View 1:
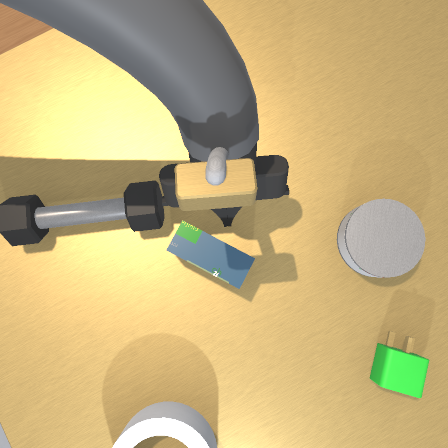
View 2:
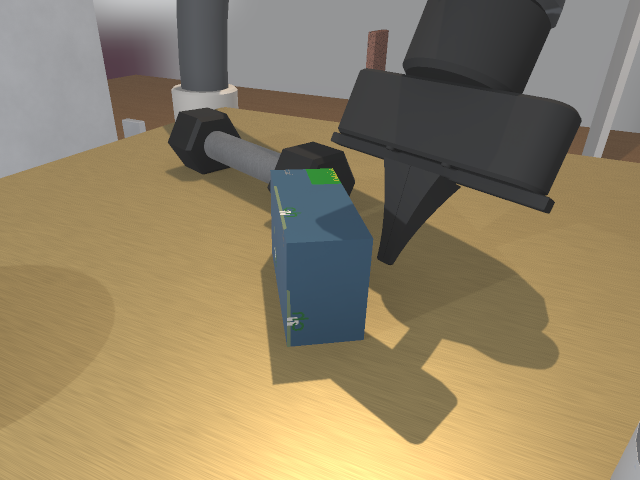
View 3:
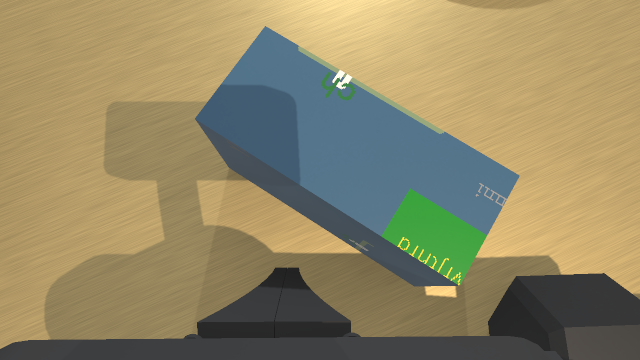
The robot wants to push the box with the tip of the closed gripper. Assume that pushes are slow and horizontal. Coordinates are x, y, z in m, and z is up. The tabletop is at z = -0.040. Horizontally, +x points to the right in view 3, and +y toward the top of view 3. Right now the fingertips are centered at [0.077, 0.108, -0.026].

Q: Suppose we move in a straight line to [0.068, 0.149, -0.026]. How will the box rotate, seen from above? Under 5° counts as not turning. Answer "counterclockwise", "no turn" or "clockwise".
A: clockwise
